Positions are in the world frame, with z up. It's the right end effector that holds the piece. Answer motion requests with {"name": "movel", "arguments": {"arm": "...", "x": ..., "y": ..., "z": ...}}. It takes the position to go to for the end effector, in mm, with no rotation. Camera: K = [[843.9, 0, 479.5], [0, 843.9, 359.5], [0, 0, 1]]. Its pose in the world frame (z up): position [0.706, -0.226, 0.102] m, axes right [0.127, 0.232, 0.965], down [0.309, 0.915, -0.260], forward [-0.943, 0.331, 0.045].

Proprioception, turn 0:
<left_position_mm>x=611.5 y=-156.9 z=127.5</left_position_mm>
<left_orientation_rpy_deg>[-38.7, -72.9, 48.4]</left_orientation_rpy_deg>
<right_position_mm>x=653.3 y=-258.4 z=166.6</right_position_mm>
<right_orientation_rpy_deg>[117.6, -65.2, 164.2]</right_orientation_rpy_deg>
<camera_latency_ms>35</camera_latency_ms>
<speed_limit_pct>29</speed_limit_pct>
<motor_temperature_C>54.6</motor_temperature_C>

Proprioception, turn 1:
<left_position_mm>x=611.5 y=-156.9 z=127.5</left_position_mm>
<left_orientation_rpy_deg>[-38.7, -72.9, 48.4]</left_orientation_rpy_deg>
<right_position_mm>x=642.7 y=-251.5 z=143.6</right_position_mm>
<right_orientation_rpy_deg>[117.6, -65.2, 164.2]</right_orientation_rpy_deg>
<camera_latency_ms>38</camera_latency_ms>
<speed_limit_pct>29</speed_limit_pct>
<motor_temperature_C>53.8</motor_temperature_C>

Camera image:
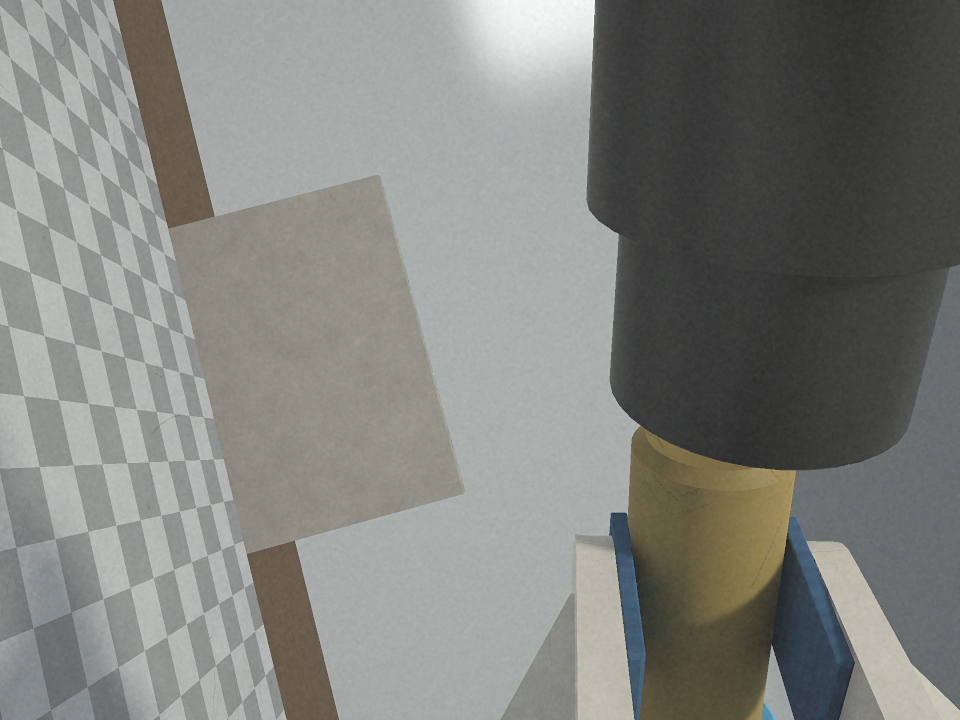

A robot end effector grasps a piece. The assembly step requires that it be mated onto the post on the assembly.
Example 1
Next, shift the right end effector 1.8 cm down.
{"name": "movel", "arguments": {"arm": "right", "x": 642.7, "y": -251.5, "z": 125.6}}

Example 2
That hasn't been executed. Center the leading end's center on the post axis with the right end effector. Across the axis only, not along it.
{"name": "movel", "arguments": {"arm": "right", "x": 629.2, "y": -252.3, "z": 146.2}}
